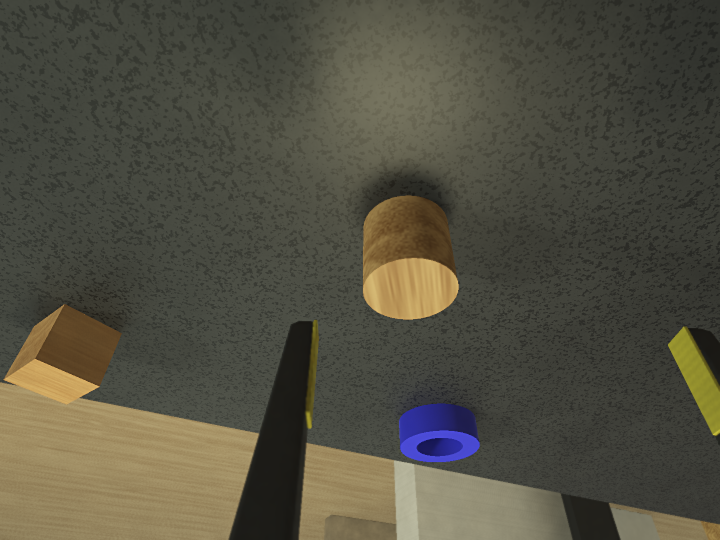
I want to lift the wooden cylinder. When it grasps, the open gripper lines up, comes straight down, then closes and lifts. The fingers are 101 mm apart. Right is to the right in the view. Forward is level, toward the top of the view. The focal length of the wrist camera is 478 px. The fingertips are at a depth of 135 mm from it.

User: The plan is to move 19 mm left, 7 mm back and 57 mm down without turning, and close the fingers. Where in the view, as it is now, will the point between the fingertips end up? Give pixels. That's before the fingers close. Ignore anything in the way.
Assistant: (414, 218)

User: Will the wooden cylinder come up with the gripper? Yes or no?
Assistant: No
